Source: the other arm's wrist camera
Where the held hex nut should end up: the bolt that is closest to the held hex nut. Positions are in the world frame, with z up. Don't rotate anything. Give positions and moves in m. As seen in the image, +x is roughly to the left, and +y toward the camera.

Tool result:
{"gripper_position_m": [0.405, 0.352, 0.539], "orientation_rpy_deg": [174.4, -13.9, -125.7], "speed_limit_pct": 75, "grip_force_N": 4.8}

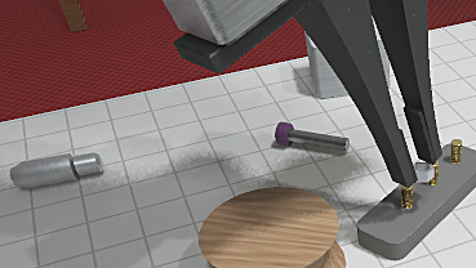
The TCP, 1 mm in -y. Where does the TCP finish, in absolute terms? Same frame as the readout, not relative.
[0.405, 0.351, 0.539]
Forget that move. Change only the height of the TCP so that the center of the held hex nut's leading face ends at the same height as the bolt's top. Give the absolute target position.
[0.405, 0.352, 0.532]
